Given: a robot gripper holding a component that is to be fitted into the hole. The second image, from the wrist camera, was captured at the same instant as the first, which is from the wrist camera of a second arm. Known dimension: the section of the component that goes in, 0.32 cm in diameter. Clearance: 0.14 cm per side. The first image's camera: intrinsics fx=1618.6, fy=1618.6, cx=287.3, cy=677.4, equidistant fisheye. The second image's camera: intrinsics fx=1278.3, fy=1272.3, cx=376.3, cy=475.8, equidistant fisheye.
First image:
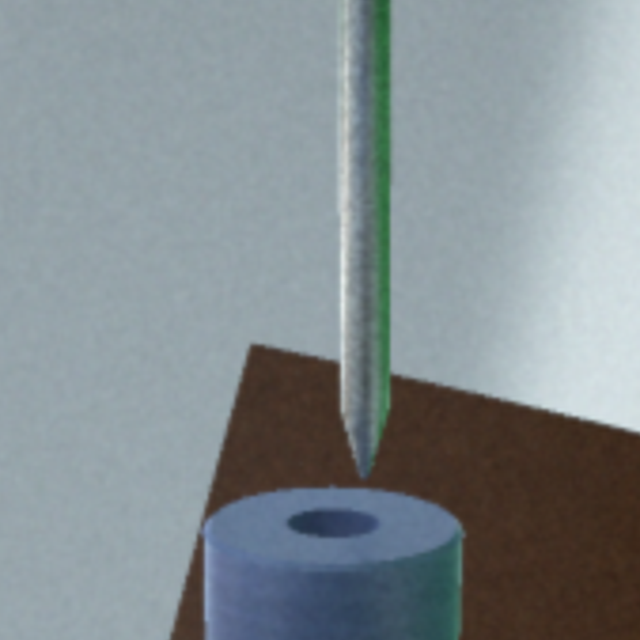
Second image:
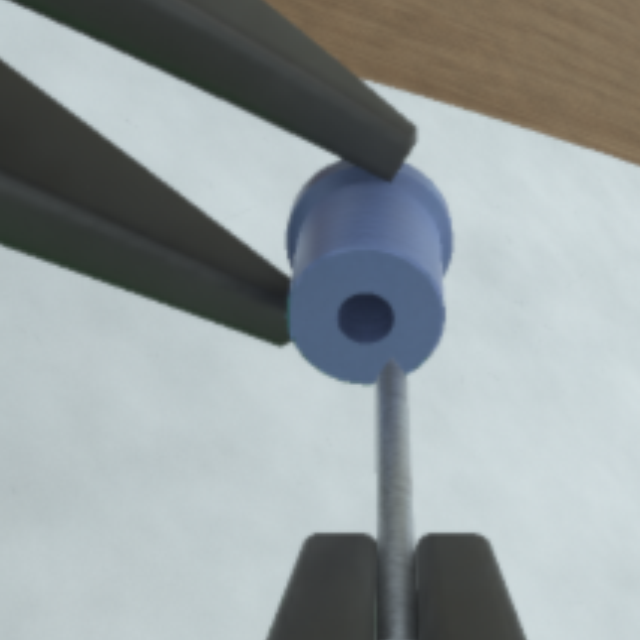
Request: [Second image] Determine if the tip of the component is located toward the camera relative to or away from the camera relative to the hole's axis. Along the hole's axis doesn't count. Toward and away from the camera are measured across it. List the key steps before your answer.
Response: The second image: tip at (391, 359), hole at (365, 318)
The first image: tip at (364, 478), hole at (333, 522)
Let g be the gap along the axis, d the offset away from the second image's camera, and s the offset to the right in the second image
s ≈ 2.8 mm
In the second image it looks 4.1 mm out along the axis: 0.46 g + 0.89 d - 0.02 s = 4.1
In the first image it looks 2.9 mm out along the axis: 0.95 g + 0.14 d + 0.27 s = 2.9
Solving: g = 1.7 mm, d = 3.8 mm
Final answer: Away
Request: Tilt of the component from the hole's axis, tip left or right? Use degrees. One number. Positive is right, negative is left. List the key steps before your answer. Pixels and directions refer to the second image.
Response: Tip at (391, 359)
30 mm back along its center line: (395, 535)
If it were straight, that would be at (389, 534)
The difference has a component of 5.6 px right
At about 11.97 px/mm, that's 5.6 / 11.97 = 0.5 mm
Its tail end leans asin(0.5 / 30) = 1° that way, so its tip points left
Final answer: -1
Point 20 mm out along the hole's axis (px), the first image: (335, 206)
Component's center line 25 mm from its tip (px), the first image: (365, 92)
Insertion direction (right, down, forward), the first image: [0.00, 0.92, 0.40]
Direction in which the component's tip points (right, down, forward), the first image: [0.01, 0.92, 0.38]
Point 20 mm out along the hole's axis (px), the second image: (360, 421)
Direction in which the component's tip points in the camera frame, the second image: [0.00, -0.57, 0.82]
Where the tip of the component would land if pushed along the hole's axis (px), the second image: (391, 351)
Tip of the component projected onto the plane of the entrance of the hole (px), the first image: (364, 503)
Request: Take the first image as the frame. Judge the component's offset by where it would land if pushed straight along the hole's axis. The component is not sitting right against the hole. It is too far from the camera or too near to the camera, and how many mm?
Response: Too far from the camera, by 4.2 mm.
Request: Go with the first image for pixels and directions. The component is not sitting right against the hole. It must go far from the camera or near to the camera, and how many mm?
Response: Near to the camera, by 4.2 mm.
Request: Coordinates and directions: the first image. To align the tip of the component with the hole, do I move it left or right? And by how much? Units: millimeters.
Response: Left, 2.0 mm
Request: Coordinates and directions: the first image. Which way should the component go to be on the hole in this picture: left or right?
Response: left
